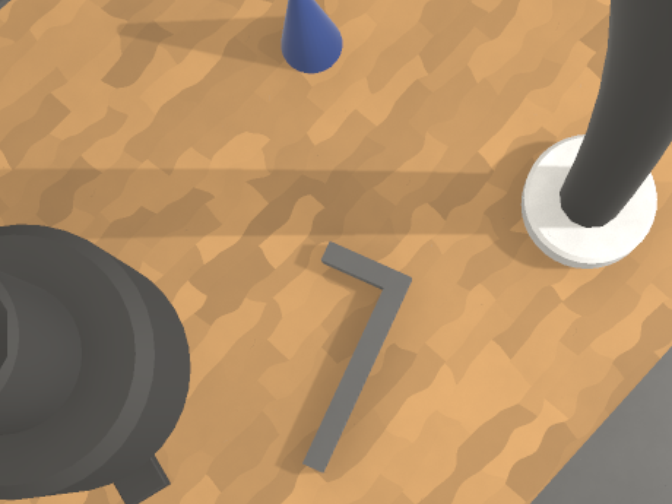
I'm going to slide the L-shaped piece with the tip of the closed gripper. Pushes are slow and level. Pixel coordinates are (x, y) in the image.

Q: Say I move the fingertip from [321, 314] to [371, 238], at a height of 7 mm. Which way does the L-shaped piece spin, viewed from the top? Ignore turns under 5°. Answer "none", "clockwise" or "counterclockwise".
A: clockwise
